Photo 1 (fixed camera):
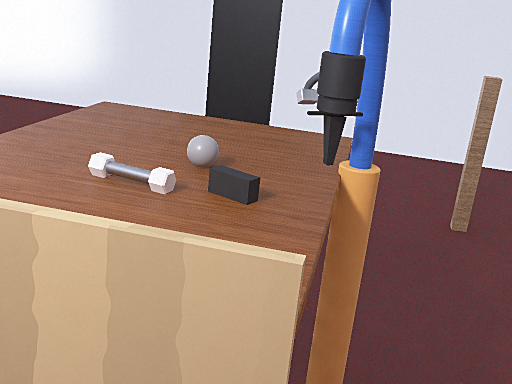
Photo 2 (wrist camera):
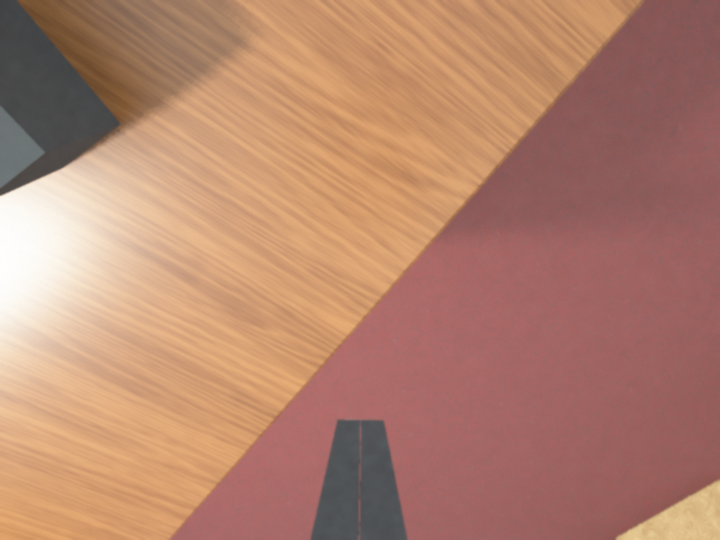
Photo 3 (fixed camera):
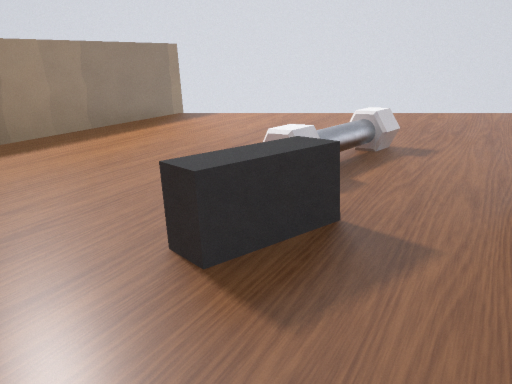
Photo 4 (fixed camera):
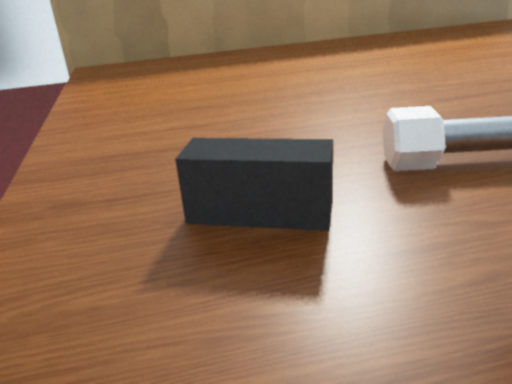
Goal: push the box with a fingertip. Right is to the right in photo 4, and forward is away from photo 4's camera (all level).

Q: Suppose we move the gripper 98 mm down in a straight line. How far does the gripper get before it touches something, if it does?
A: About 89 mm
